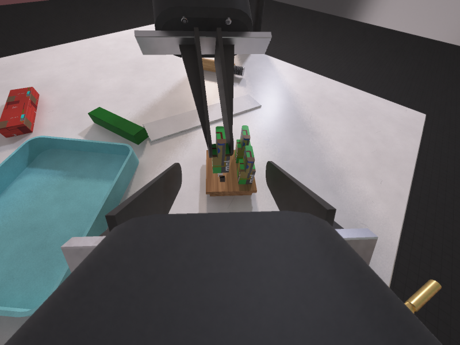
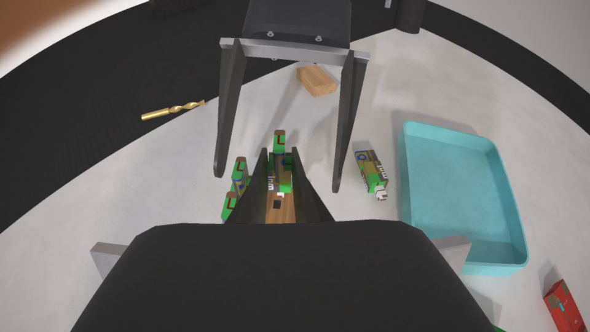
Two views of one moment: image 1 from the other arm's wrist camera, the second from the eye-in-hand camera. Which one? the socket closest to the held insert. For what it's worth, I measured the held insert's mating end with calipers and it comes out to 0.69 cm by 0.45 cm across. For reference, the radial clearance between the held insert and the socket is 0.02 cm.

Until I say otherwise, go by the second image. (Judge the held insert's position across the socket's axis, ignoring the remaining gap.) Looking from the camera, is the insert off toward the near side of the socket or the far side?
Far side
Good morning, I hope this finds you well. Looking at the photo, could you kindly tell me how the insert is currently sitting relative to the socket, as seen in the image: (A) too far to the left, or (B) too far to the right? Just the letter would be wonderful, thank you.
B
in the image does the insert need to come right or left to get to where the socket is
left
